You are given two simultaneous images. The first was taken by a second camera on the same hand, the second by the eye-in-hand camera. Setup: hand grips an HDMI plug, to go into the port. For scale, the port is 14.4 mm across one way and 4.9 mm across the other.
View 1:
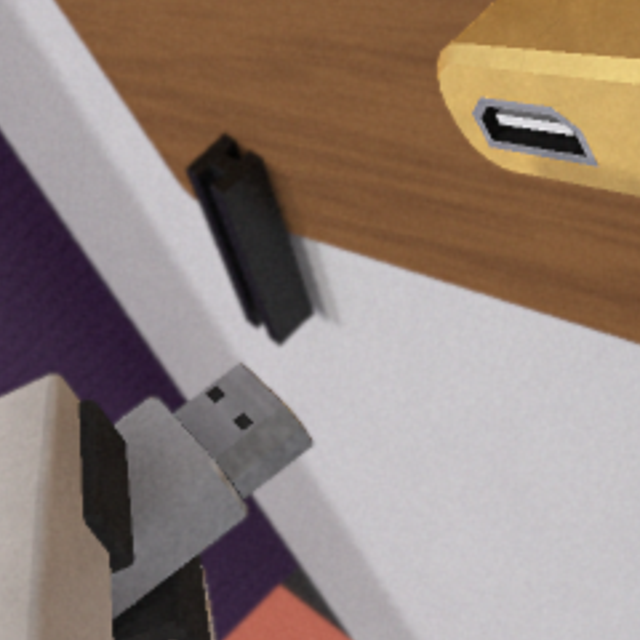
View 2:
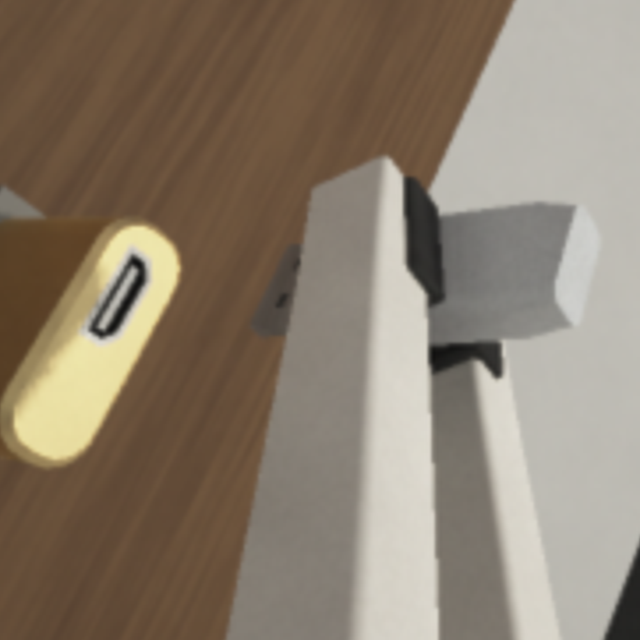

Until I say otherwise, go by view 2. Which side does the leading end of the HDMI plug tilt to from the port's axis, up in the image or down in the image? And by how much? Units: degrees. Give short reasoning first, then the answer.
Leading end at [276, 294]
30 mm back along its center line: [457, 276]
If it were straight, that would be at [441, 303]
The difference has a component of 28.7 px up in the image
At about 8.07 px/mm, that's 28.7 / 8.07 = 3.6 mm
Its rear end leans asin(3.6 / 30) = 7° that way, so its leading end points down in the image
Answer: 7° down
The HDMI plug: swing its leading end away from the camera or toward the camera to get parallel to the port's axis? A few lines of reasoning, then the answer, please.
If it were straight, the HDMI plug would be seen about 42° from end-on
It's seen about 48° from end-on
Its rear end leans 48 - 42 = 6° away from the camera, so its leading end points toward the camera
Answer: Away
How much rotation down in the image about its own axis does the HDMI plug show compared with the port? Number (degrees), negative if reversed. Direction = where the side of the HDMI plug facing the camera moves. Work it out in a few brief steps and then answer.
Across its leading end, its midline runs from [256, 335] to [295, 255]
Matched to the port, that would run from [260, 338] to [292, 252]
So it's rolled about 6° up in the image
Answer: -6
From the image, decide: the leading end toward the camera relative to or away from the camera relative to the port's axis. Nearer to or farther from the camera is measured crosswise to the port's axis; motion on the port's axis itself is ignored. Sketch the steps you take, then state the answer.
View 2: leading end at [276, 294], port at [121, 298]
View 1: leading end at [272, 396], port at [528, 129]
Let g be the gap along the axis, d the offset away from view 2's camera, and s the offset downward in view 2
s ≈ -2.1 mm
In view 2 it looks 20.4 mm out along the axis: 0.56 g + 0.83 d + 0.01 s = 20.4
In view 1 it looks 35.2 mm out along the axis: 0.89 g - 0.04 d - 0.46 s = 35.2
Solving: g = 38.4 mm, d = -1.3 mm
Answer: Toward
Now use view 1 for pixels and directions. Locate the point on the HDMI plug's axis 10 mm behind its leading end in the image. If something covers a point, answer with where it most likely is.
[193, 458]
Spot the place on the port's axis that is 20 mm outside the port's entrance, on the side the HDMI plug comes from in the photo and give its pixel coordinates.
[396, 257]
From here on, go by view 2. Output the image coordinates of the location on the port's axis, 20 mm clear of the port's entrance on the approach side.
[199, 303]
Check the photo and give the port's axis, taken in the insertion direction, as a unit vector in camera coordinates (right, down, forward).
[-0.80, 0.02, 0.60]
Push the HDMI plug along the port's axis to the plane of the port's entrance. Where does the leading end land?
[113, 285]
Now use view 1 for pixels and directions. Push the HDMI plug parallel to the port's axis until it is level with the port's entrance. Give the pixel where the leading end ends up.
[530, 146]
